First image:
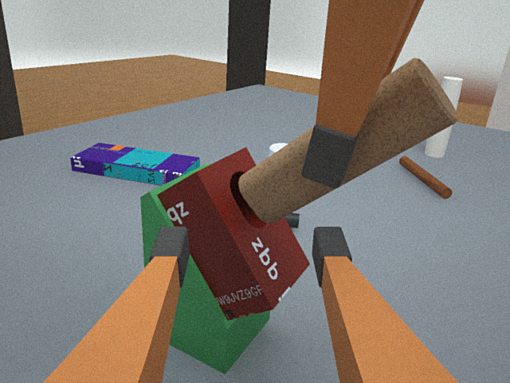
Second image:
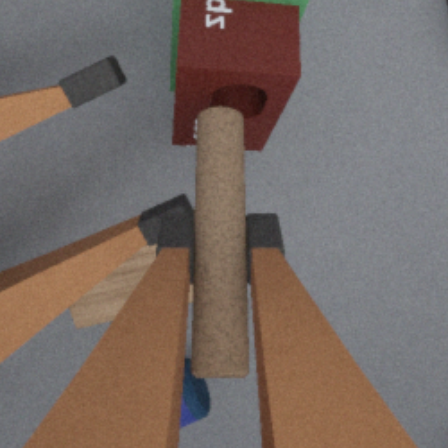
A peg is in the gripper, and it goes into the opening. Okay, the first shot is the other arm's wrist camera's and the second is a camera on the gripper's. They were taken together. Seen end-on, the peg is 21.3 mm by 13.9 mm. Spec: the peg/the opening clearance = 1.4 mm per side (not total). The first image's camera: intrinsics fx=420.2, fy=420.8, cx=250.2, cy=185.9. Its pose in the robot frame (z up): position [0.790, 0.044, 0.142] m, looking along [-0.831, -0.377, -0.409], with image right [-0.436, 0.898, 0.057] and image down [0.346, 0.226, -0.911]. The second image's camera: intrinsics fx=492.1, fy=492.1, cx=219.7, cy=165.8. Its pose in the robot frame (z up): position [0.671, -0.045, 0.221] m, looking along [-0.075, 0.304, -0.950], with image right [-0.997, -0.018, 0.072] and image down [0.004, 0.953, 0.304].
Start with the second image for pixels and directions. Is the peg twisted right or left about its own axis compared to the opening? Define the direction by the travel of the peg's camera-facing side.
Left

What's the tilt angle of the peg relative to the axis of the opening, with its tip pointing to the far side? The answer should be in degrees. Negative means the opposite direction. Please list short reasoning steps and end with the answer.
If it were straight, the peg would be seen about 65° from end-on
It's seen about 60° from end-on
Its tail end leans 65 - 60 = 5° to the near side, so its tip points to the far side
Answer: 5

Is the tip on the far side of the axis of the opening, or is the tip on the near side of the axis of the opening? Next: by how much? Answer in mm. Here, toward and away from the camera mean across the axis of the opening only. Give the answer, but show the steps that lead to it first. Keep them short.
The second image: tip at [220, 123], opening at [237, 104]
The first image: tip at [257, 199], opening at [250, 199]
Let g be the gap along the axis, d the offset away from the second image's camera, and s the offset to the right in the second image
s ≈ -5.3 mm
In the second image it looks 5.9 mm out along the axis: 0.89 g + 0.46 d + 0.01 s = 5.9
In the first image it looks 1.0 mm across the axis (down is positive): 0.97 d - 0.22 s = 1.0
Solving: g = 6.8 mm, d = -0.2 mm
Answer: Near side, 0.2 mm
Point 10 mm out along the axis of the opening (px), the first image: [269, 190]
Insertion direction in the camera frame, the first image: [-0.72, 0.36, 0.60]
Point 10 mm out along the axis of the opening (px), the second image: [237, 133]
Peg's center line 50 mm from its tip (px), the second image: [220, 288]
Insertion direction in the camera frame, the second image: [0.03, -0.94, 0.34]
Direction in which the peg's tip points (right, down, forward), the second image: [0.00, -0.90, 0.43]
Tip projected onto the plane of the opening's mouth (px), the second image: [220, 103]
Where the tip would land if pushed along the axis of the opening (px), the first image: [244, 205]
